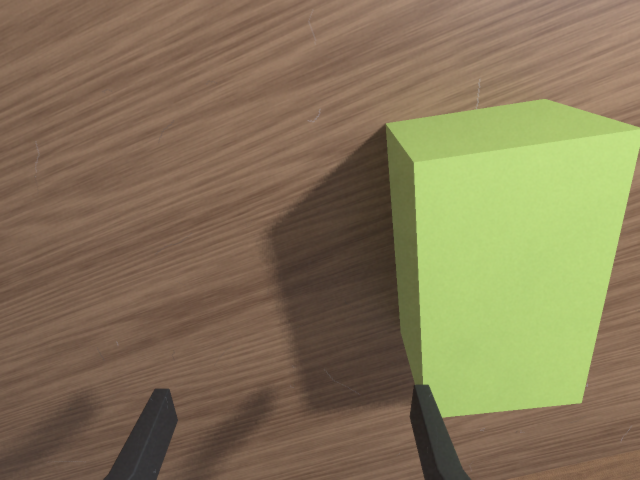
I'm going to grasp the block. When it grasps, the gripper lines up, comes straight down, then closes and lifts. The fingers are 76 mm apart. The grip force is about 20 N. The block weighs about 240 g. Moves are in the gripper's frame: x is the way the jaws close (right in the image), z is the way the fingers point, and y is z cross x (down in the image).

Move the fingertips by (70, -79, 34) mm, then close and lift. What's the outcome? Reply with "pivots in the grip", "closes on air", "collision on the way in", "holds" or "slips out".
holds

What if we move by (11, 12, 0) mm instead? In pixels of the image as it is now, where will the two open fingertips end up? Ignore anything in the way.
(213, 429) and (441, 425)

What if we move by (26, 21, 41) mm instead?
(273, 357) and (447, 354)
